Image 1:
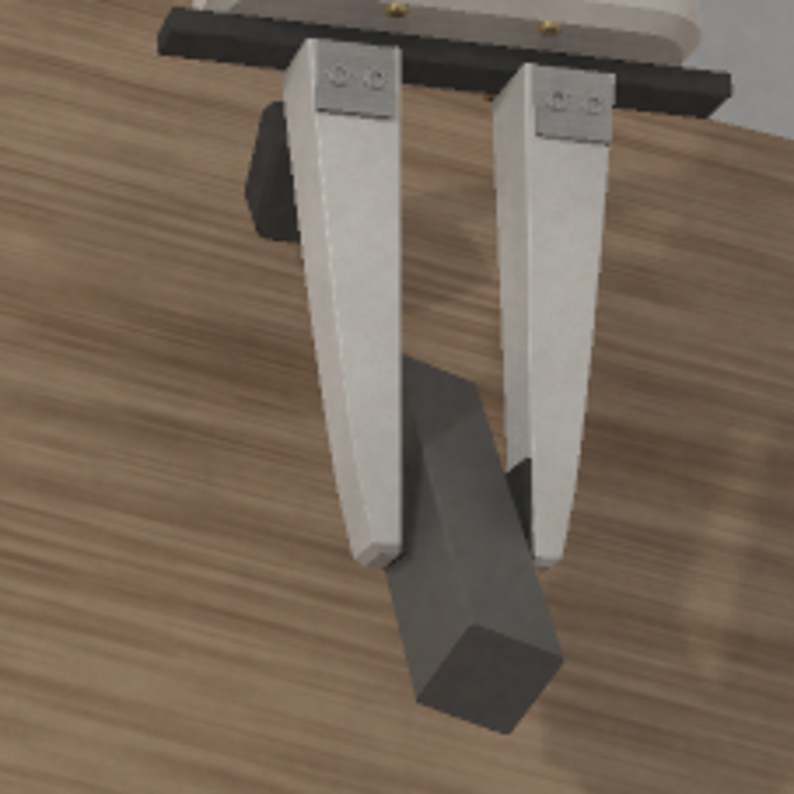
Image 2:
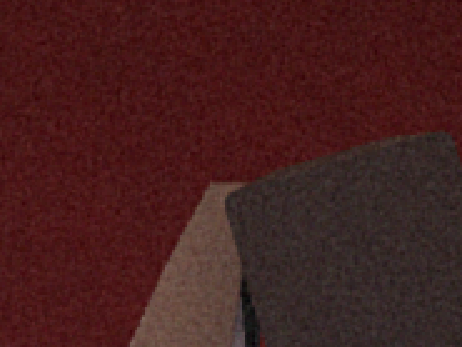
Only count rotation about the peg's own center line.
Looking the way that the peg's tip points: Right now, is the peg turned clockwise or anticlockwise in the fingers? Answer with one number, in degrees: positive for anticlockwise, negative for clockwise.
17.2
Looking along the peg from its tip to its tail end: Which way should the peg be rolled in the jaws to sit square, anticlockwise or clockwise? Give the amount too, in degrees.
17.2° anticlockwise
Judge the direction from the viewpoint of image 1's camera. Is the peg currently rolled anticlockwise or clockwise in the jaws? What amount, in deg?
17.2° clockwise
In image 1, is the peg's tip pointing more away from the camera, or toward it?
toward
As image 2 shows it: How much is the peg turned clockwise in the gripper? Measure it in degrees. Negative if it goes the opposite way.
-17.2
